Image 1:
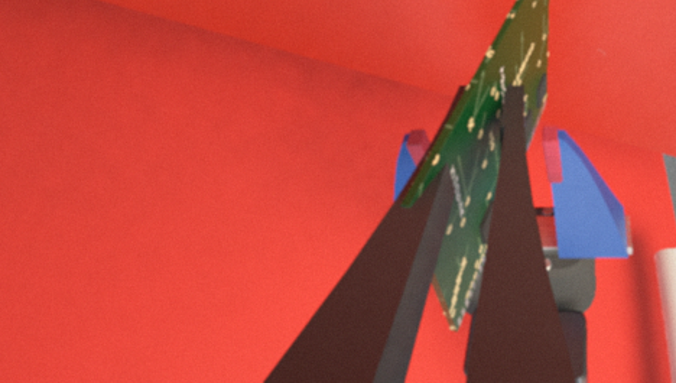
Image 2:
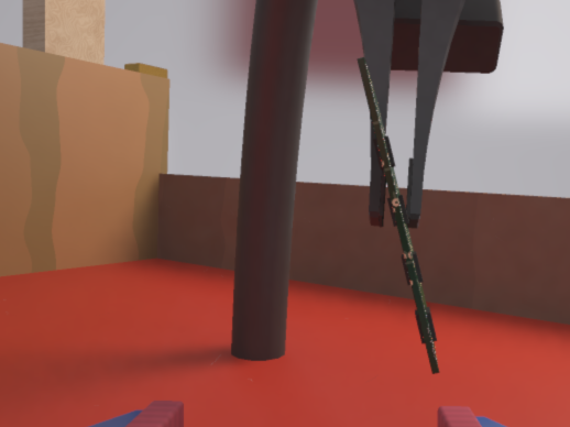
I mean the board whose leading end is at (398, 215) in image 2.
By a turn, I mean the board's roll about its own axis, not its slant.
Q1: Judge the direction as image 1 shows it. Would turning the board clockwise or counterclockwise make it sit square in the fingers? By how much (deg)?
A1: 16.8 degrees counterclockwise

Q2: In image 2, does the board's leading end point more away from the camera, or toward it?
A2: toward
